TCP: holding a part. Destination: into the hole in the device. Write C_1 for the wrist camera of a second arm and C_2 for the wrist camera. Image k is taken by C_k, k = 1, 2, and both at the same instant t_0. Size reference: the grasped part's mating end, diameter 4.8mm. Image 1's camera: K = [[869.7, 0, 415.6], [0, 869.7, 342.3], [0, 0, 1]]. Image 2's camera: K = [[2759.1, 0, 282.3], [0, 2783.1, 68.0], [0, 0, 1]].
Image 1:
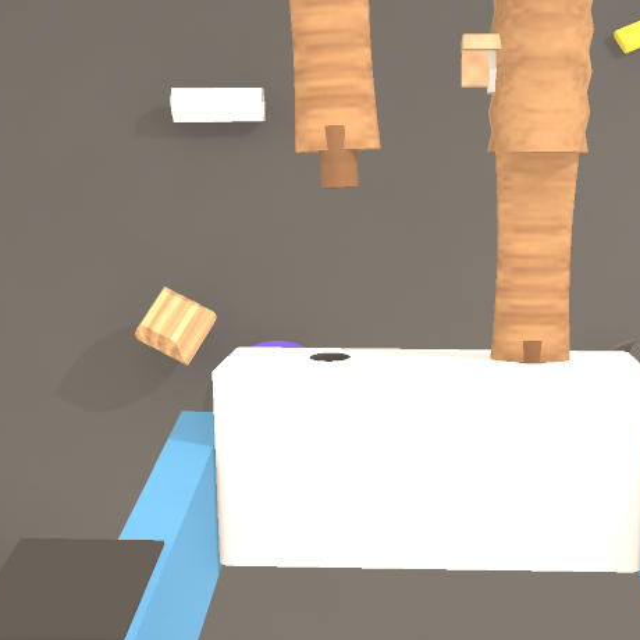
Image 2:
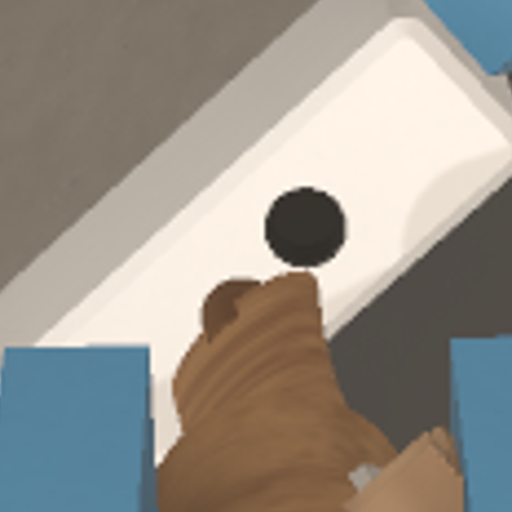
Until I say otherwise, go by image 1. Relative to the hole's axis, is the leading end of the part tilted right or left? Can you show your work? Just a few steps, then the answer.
Leading end at (340, 187)
20 mm back along its center line: (330, 27)
If it were straight, that would be at (338, 25)
The difference has a component of 7.9 px left
At about 7.96 px/mm, that's 7.9 / 7.96 = 1.0 mm
Its rear end leans asin(1.0 / 20) = 3° that way, so its leading end points right
Answer: right
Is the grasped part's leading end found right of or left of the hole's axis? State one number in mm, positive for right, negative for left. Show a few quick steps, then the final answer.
Leading end at (340, 187), hole at (329, 356)
Gap along the axis ≈ 23.5 mm
Pushed straight in, it lands at (341, 363)
Its miss has a component of 11.8 px right
Scale that way ≈ 7.29 px/mm
Offset = 11.8 / 7.29 = 1.6 mm
Answer: 1.6
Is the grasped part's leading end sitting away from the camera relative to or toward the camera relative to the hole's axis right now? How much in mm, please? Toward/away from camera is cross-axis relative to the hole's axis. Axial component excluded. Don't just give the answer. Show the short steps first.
Image 1: leading end at (340, 187), hole at (329, 356)
Image 2: leading end at (240, 314), hole at (305, 228)
Let g be the gap along the axis, d the offset away from image 1's camera, and s the offset to the right in image 1
s ≈ 1.6 mm
In image 1 it looks 22.0 mm out along the axis: 0.98 g + 0.22 d = 22.0
In image 2 it looks -4.1 mm across the axis (right is positive): 0.74 d - 0.68 s = -4.1
Solving: g = 23.4 mm, d = -4.1 mm
Answer: toward, 4.1 mm
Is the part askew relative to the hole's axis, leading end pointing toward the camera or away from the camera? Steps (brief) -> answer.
If it were straight, the part would be seen about 89° from end-on
It's seen about 92° from end-on
Its rear end leans 92 - 89 = 3° away from the camera, so its leading end points toward the camera
Answer: toward
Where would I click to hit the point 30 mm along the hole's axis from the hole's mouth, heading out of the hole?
(327, 136)
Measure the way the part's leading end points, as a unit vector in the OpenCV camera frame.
[0.05, 0.99, 0.15]
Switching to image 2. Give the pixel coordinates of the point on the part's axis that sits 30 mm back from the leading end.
(276, 501)
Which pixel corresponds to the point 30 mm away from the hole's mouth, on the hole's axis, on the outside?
(310, 373)
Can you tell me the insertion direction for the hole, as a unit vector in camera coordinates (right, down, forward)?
[0.00, -0.22, 0.97]
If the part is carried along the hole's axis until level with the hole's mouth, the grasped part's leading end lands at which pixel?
(245, 207)
